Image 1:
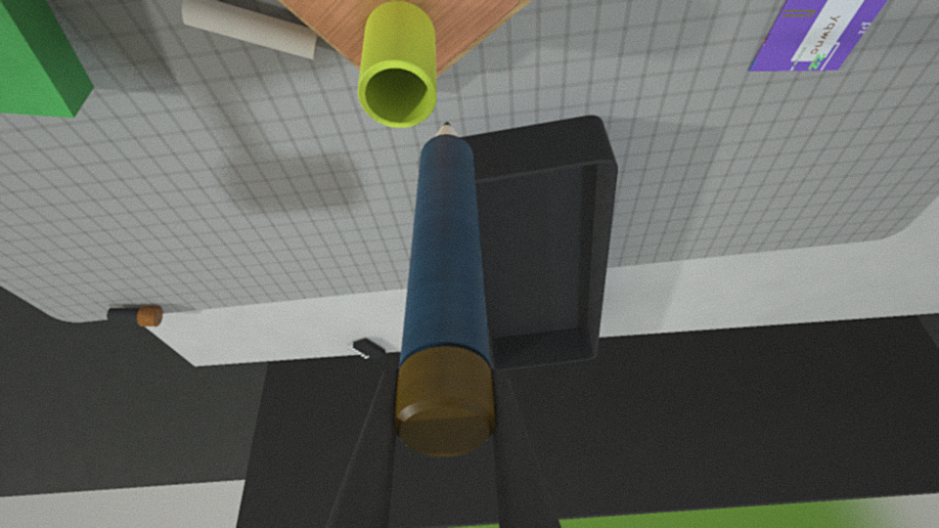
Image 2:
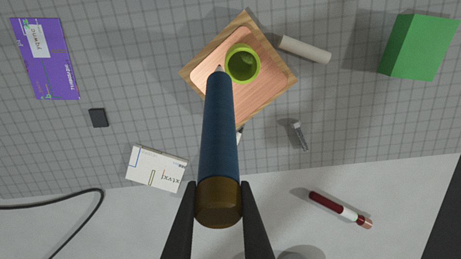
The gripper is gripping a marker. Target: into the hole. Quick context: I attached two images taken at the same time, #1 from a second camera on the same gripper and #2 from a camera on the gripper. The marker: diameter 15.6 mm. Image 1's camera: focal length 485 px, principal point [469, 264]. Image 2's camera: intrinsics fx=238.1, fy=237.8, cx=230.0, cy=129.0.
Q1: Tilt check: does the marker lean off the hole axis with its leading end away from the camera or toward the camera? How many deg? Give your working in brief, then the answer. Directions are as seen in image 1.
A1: If it were straight, the marker would be seen about 39° from end-on
It's seen about 23° from end-on
Its rear end leans 39 - 23 = 16° toward the camera, so its leading end points away from the camera
So: Away, 16°
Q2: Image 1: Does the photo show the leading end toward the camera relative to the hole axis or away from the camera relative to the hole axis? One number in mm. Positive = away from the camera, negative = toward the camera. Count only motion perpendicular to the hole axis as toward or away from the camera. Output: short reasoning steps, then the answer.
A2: Leading end at [447, 123], hole at [397, 96]
Gap along the axis ≈ 11.6 mm
Pushed straight in, it lands at [446, 102]
Its miss has a component of 3.8 px away from the camera
Scale that way ≈ 2.48 px/mm
Offset = 3.8 / 2.48 = 1.5 mm
So: 1.5
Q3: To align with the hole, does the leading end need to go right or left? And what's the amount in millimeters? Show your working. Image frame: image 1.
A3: Leading end at [447, 123], hole at [397, 96]
Gap along the axis ≈ 11.6 mm
Pushed straight in, it lands at [446, 102]
Its miss has a component of 48.5 px right
Scale that way ≈ 2.91 px/mm
Offset = 48.5 / 2.91 = 16.7 mm
So: Left, 16.7 mm
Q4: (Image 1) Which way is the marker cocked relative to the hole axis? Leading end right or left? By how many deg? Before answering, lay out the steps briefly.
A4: Leading end at [447, 123]
50 mm back along its center line: [446, 204]
If it were straight, that would be at [452, 241]
The difference has a component of 8.0 px left
At about 3.78 px/mm, that's 8.0 / 3.78 = 2.1 mm
Its rear end leans asin(2.1 / 50) = 2° that way, so its leading end points right
So: Right, 2°
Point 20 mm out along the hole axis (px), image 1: [395, 135]
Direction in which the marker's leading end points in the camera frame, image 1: [-0.03, -0.63, 0.77]
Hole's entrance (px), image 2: [242, 66]
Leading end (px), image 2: [219, 65]
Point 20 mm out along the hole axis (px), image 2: [243, 71]
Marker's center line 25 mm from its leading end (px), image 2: [219, 82]
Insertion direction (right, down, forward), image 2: [-0.01, -0.41, 0.91]
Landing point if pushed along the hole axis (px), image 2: [220, 62]
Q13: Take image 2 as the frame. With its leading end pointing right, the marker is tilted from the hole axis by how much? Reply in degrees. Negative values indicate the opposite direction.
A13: -1
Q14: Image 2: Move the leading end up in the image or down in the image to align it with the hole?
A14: Down
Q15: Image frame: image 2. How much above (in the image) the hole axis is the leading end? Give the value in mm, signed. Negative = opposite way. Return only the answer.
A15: 2.6
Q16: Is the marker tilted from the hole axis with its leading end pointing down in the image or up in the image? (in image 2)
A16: Up
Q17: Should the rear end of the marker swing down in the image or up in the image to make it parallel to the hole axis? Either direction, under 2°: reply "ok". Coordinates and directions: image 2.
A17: Up
